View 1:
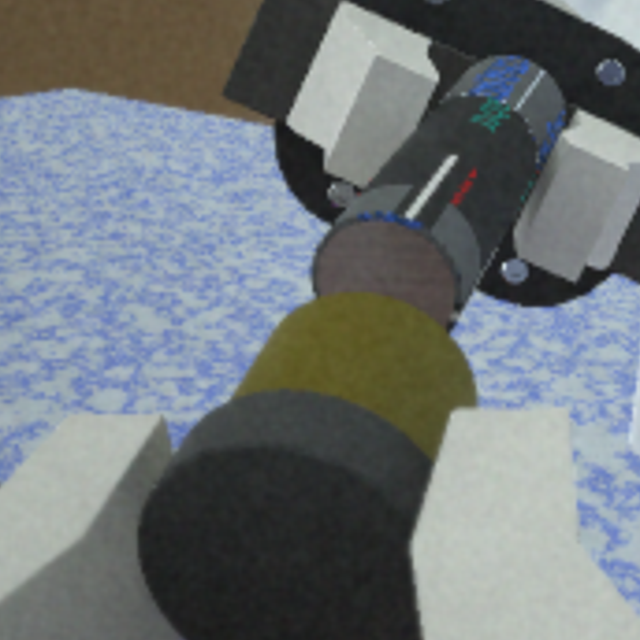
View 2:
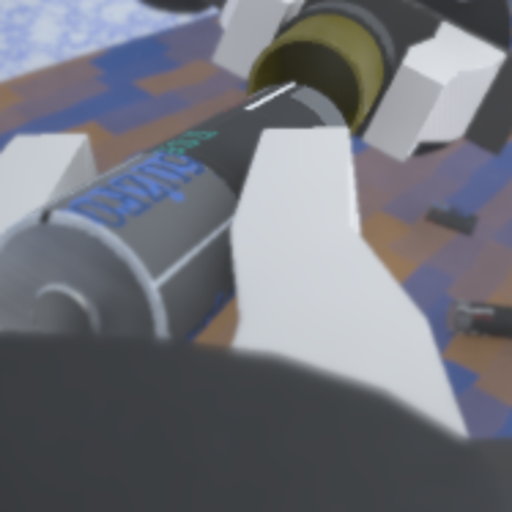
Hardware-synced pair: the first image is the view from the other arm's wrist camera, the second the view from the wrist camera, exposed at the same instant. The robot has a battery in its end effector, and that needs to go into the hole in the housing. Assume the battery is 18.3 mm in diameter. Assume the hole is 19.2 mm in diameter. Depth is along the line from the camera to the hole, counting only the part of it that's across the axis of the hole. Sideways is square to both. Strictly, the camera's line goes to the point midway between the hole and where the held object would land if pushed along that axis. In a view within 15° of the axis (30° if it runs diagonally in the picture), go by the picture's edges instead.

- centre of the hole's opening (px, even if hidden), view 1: (367, 392)
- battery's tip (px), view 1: (385, 287)
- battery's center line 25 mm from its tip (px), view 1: (442, 203)
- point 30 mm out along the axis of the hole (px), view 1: (424, 267)
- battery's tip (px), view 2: (292, 144)
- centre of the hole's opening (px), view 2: (305, 95)
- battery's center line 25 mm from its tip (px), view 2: (232, 189)
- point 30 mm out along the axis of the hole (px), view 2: (260, 146)
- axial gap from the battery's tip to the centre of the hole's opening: 24.1 mm
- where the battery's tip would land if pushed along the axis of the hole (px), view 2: (323, 103)
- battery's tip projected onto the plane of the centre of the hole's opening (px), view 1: (332, 391)
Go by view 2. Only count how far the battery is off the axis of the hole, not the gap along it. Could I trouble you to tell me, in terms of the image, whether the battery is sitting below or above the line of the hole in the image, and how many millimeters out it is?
Below, 1.4 mm
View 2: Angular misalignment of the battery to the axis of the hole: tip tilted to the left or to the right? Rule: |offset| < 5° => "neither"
neither
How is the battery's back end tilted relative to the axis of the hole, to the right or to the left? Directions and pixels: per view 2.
left
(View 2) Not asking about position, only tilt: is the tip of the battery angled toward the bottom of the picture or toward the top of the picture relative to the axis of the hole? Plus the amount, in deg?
4° down
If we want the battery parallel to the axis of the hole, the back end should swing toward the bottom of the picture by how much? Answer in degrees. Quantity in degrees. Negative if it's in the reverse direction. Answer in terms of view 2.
4
